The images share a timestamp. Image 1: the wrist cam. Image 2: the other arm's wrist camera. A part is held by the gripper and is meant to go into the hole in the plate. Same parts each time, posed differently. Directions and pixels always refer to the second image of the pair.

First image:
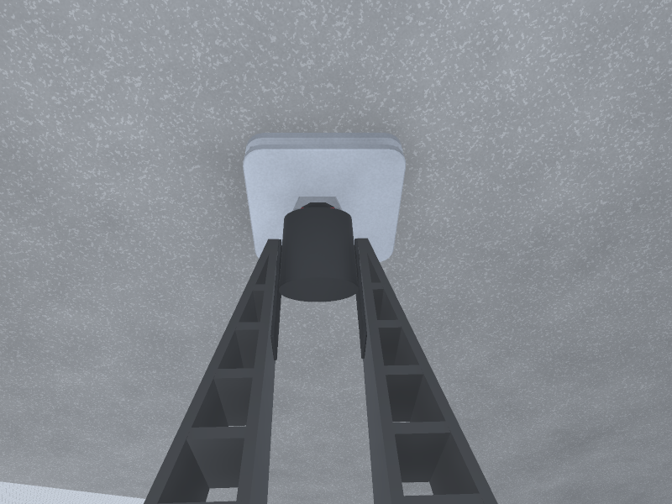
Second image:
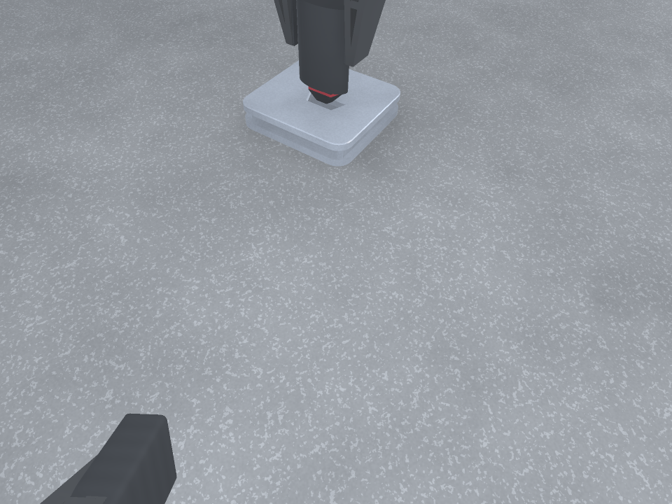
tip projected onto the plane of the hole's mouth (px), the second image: (323, 100)

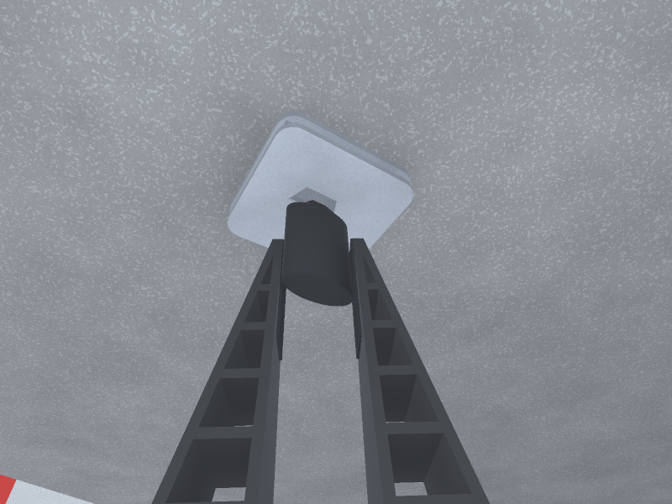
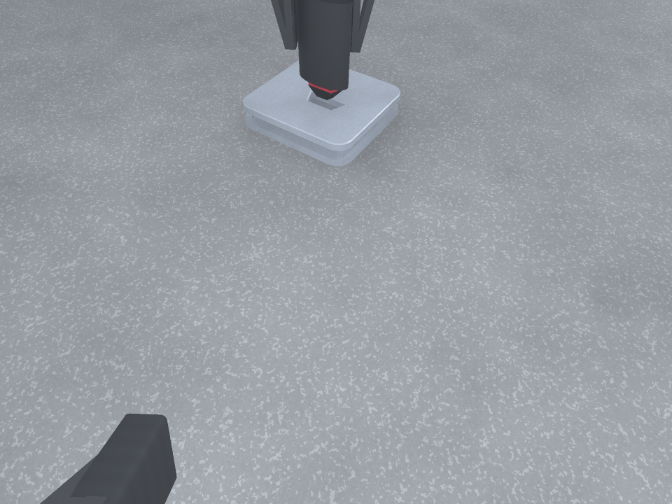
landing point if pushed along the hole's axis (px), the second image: (323, 101)

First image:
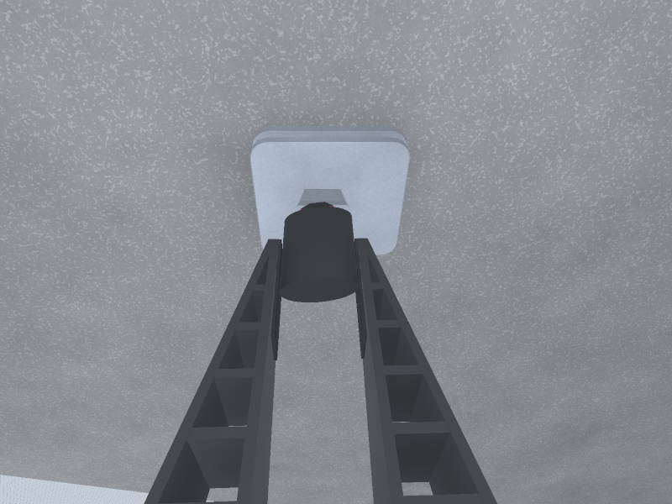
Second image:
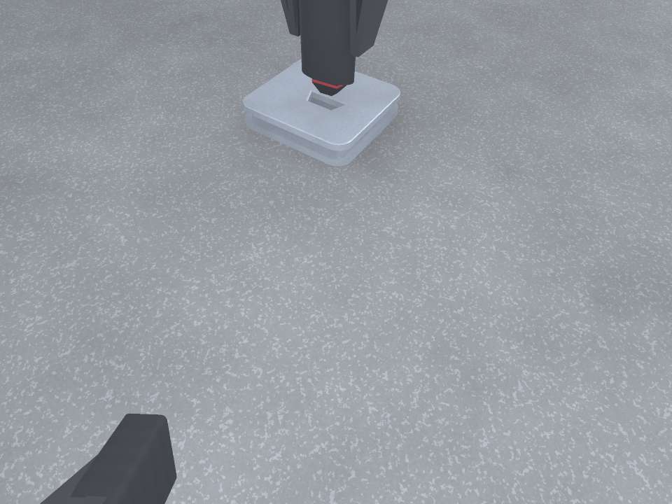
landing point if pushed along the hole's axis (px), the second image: (327, 102)

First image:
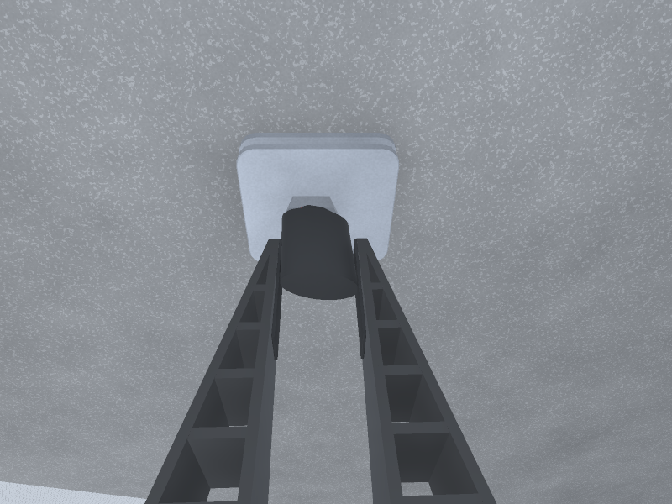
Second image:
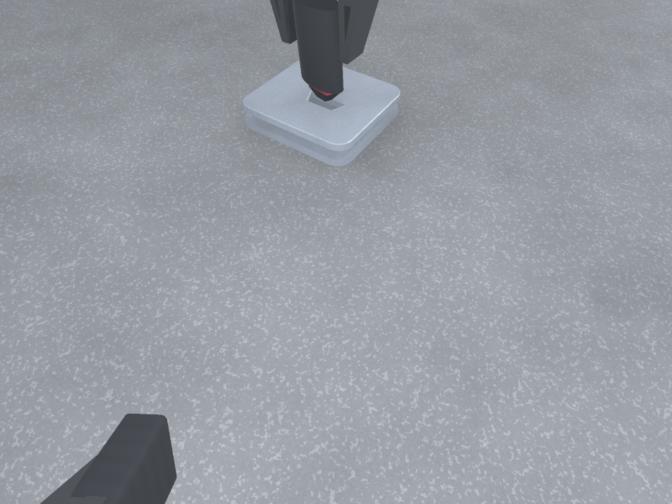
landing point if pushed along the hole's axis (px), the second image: (323, 98)

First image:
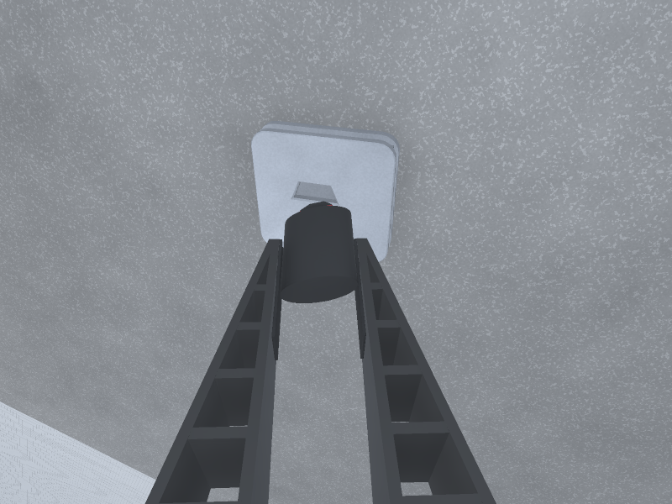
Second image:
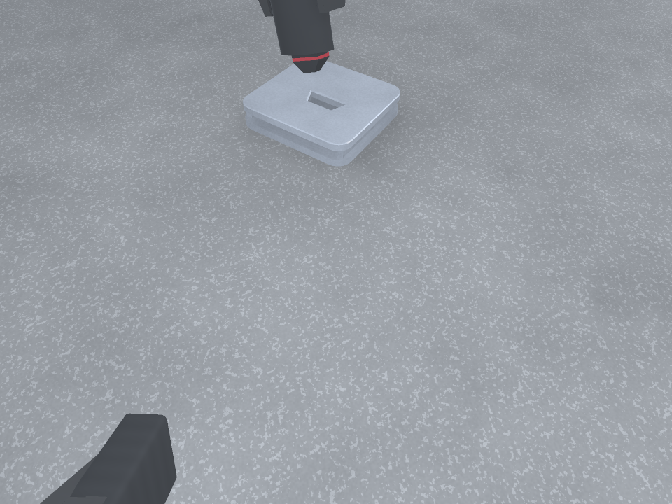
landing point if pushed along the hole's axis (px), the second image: (311, 99)
